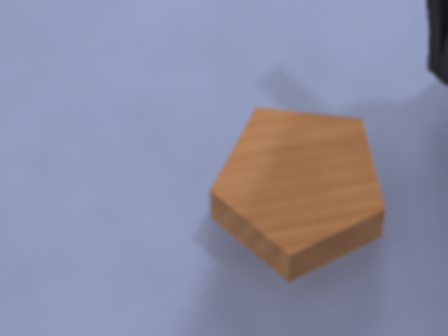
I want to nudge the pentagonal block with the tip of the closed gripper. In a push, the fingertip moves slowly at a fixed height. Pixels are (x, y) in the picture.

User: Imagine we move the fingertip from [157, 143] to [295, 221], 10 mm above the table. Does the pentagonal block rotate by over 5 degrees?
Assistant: Yes.

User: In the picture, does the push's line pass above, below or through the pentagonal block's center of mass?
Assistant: Below it

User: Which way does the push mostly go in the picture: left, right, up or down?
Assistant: right
